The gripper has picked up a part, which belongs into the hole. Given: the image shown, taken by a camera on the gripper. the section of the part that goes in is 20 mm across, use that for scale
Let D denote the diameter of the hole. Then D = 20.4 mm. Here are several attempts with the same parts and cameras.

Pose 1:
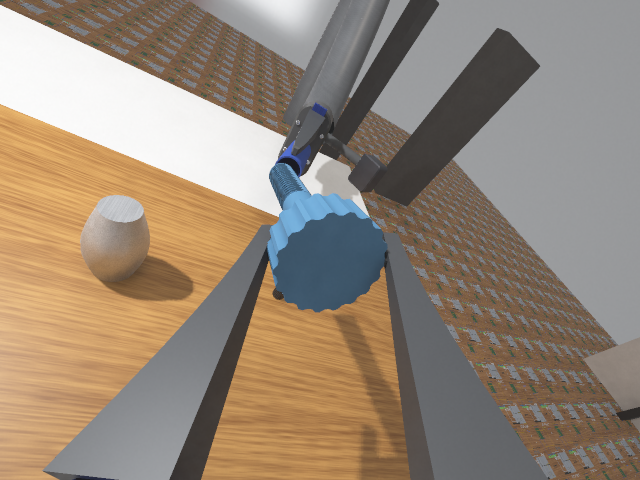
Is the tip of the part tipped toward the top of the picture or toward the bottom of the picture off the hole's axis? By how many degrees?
up, 1°

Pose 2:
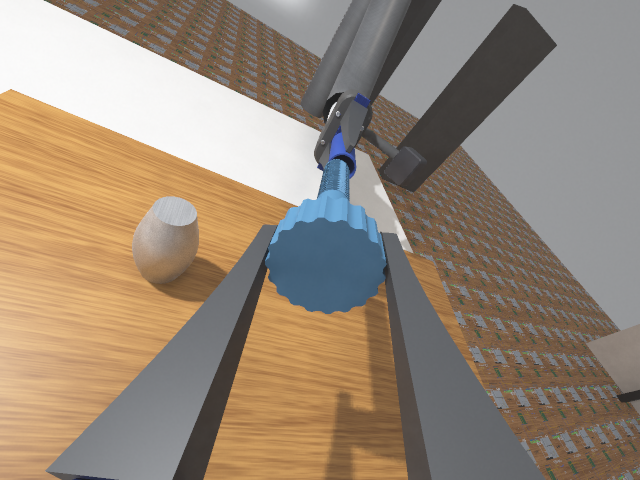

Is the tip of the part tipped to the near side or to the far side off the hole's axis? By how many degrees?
far side, 1°

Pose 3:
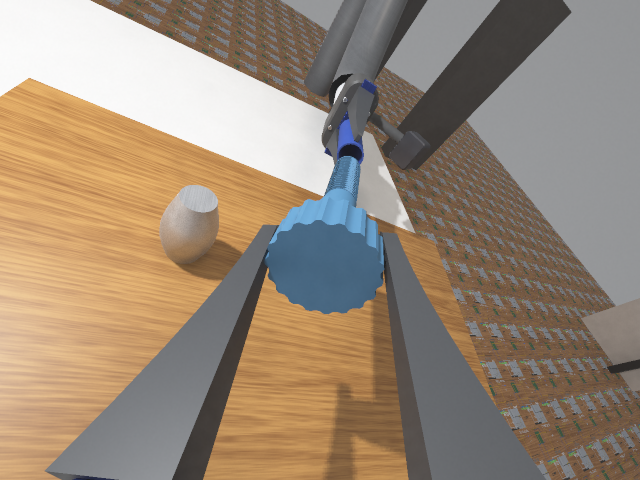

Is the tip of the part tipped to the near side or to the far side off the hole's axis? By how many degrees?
far side, 4°

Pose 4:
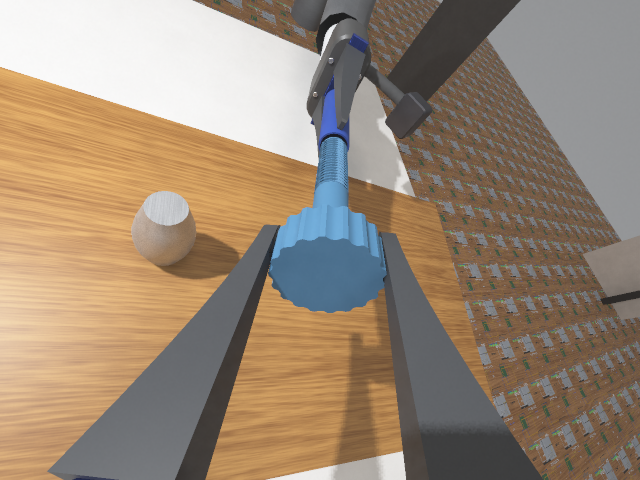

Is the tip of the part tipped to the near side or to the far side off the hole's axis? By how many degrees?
far side, 7°

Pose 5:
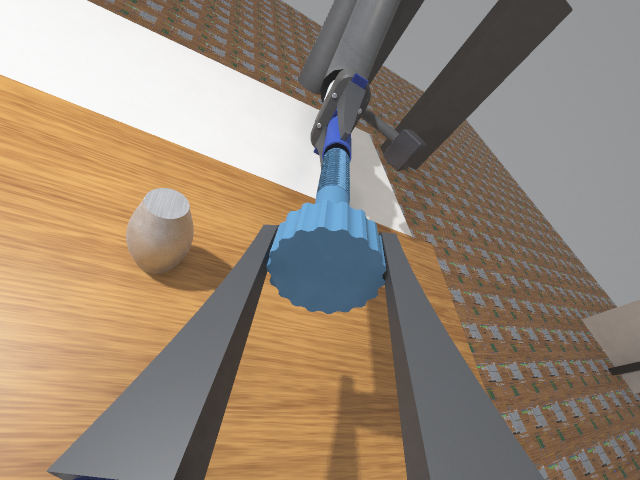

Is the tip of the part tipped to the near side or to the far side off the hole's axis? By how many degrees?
0°

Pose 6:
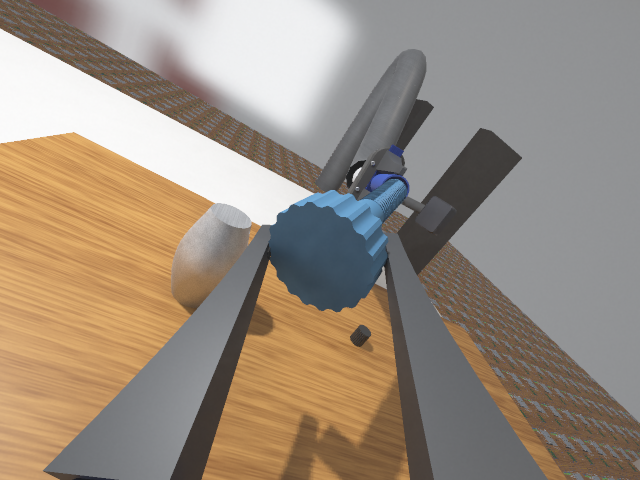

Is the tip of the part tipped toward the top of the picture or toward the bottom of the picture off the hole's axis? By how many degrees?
up, 9°
